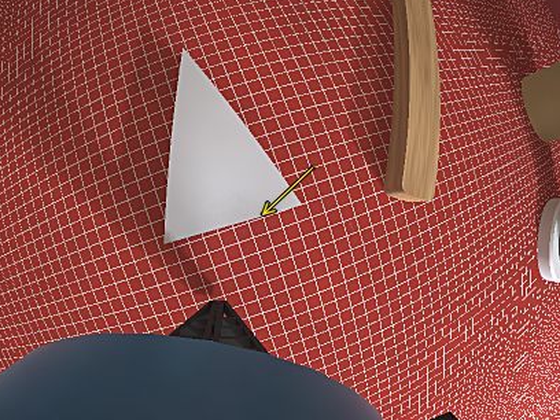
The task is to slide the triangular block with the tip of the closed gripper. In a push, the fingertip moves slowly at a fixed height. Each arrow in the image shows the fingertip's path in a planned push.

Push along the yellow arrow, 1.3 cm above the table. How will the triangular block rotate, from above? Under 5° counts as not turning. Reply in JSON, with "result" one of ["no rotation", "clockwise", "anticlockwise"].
{"result": "clockwise"}
